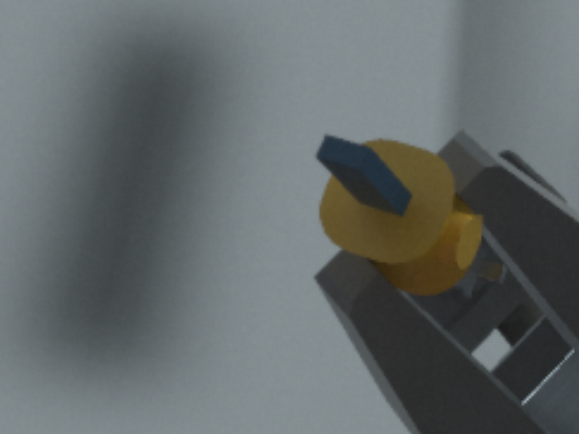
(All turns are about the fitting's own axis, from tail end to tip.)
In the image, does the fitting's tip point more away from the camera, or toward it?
toward
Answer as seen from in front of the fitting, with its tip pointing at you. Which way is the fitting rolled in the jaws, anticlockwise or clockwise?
anticlockwise
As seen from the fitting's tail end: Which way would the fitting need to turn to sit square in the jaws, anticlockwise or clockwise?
anticlockwise
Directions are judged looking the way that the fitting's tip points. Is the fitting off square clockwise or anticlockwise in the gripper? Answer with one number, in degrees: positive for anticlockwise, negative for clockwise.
-25
